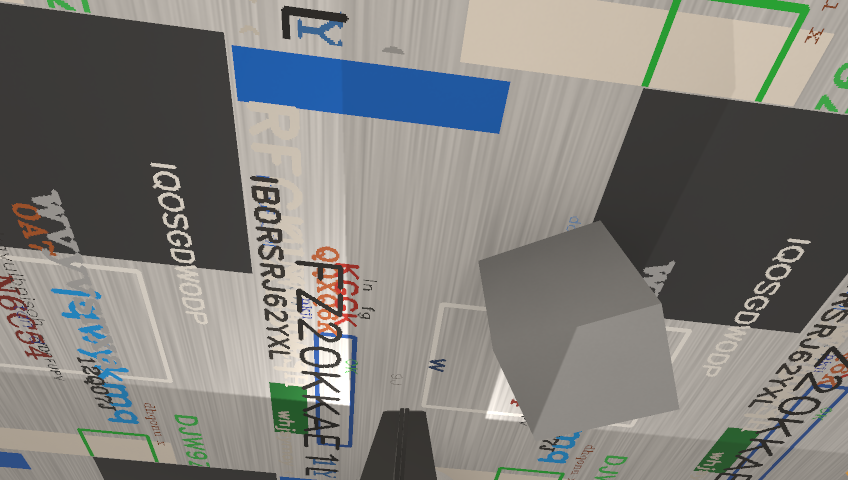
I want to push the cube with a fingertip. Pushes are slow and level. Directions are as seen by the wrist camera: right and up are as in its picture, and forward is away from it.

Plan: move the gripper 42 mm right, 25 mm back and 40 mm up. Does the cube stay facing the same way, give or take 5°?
No.

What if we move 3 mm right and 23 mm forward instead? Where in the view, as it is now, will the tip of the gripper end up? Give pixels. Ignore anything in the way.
(416, 393)
